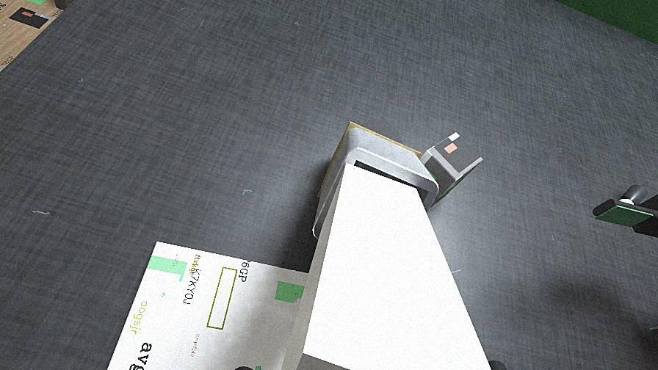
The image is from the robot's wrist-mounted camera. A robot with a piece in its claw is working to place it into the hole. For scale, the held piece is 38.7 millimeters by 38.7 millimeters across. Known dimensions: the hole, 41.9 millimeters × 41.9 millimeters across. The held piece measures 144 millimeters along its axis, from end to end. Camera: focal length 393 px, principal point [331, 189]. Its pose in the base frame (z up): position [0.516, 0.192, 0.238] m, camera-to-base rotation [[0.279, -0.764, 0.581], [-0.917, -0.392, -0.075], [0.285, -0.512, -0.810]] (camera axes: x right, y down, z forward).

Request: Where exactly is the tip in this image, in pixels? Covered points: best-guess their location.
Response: [367, 208]

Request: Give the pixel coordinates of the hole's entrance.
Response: [375, 210]

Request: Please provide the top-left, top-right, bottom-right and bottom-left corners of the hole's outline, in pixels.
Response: [356, 159], [428, 191], [393, 257], [324, 228]

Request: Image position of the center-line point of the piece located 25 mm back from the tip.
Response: [367, 226]

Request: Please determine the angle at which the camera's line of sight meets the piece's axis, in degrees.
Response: 20°

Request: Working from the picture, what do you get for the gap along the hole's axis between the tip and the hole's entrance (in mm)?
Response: 1 mm

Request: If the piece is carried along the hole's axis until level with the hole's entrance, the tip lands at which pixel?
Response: [367, 207]

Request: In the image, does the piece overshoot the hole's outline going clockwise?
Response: No.

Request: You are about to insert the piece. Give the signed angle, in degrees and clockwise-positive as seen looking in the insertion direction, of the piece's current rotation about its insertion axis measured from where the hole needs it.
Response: -4°

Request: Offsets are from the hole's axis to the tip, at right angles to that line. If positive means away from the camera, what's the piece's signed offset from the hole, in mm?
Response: -2 mm

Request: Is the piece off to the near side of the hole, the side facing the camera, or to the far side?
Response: near

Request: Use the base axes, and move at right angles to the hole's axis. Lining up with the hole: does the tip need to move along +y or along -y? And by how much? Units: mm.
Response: -y, 4 mm

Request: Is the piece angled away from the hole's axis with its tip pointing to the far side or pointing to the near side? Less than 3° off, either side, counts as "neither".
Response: neither

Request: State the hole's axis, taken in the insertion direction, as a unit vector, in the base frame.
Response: [0.79, 0.00, -0.61]

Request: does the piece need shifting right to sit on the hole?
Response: yes

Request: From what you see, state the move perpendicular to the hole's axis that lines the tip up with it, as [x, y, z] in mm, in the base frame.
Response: [0.3, -4.4, 0.4]

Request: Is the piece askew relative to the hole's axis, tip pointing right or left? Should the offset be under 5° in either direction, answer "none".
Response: none

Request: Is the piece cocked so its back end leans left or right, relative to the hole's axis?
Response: left

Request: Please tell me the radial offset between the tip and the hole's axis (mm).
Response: 4 mm
